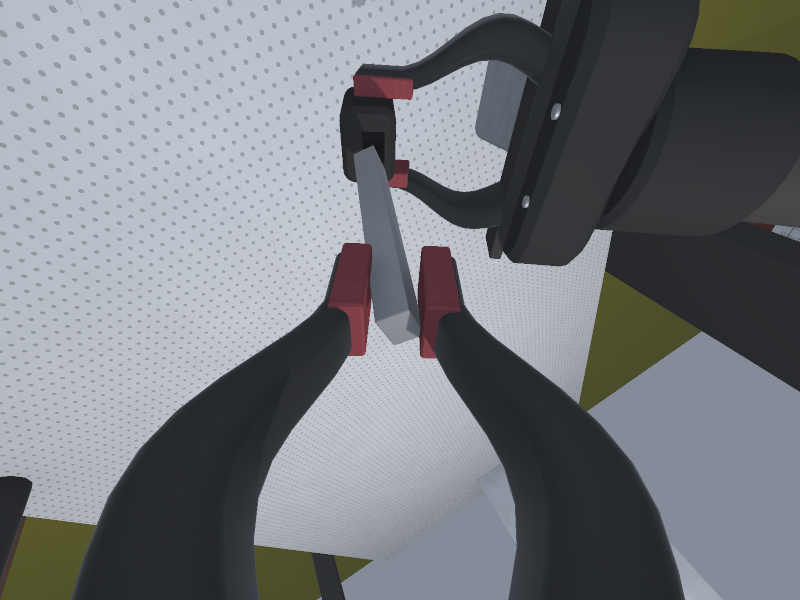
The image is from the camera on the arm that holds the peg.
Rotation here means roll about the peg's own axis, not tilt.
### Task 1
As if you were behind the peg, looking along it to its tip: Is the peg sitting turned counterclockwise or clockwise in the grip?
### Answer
counterclockwise
